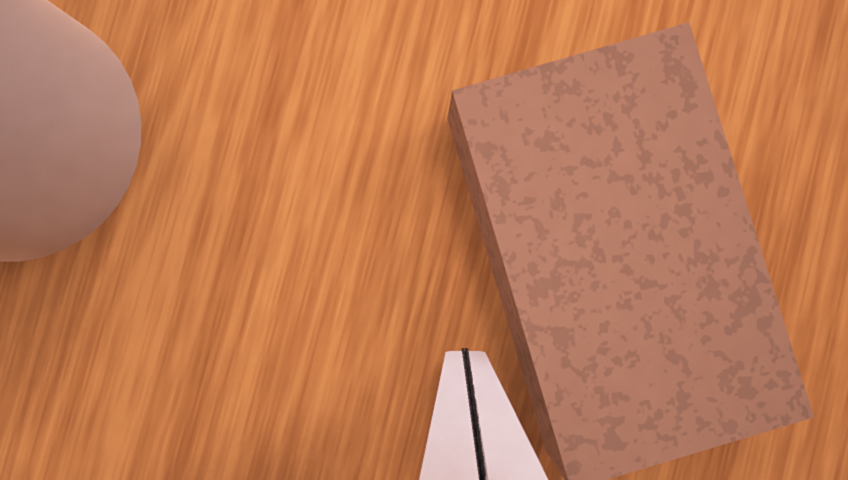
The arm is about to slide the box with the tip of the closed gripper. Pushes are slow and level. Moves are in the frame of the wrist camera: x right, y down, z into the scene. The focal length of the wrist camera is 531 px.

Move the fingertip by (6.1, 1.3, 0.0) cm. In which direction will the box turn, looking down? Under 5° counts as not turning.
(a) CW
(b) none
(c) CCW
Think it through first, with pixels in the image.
The push goes from (464, 363) to (724, 418).
In the image, it goes mostly right.
The center of mass is at (612, 252).
The push's line passes below the center of mass.
Pushing right, below the center of mass, turns it counterclockwise.
Answer: c
